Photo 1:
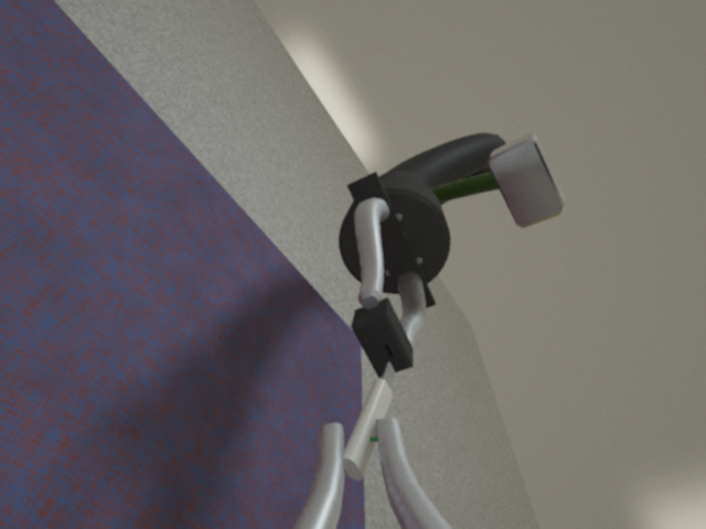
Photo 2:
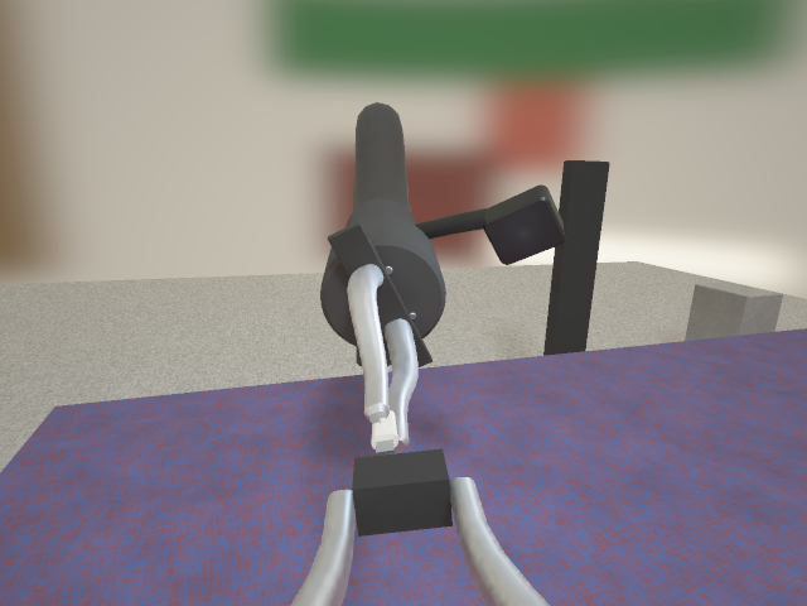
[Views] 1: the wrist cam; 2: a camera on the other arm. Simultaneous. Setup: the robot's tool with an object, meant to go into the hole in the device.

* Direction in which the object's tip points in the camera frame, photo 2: [0.05, 0.02, -1.00]
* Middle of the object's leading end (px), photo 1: (391, 367)
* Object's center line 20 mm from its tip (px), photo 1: (376, 406)
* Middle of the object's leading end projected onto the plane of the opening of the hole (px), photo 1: (392, 356)
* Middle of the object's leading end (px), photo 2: (385, 452)

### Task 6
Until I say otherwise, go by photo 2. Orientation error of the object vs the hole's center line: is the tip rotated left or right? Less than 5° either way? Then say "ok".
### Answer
ok
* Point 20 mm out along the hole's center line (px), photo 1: (386, 382)
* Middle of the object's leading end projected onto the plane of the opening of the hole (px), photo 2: (385, 467)
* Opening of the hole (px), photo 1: (389, 350)
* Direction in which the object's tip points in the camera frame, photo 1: [0.34, -0.47, 0.81]

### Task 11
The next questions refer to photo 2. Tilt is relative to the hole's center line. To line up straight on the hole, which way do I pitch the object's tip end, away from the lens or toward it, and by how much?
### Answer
Away from the lens, 15.3°

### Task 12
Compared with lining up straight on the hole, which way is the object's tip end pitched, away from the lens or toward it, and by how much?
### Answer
Toward the lens, 15.3°

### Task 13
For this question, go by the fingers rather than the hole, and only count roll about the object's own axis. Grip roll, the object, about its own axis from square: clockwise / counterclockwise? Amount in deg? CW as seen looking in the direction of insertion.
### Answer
21.2° counterclockwise
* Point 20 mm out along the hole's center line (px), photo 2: (392, 432)
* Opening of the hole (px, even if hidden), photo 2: (394, 467)

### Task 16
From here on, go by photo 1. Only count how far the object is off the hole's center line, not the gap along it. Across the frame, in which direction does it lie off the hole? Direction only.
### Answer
right

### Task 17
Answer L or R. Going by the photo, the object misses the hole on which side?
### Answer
R

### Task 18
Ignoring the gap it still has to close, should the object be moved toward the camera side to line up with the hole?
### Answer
Yes
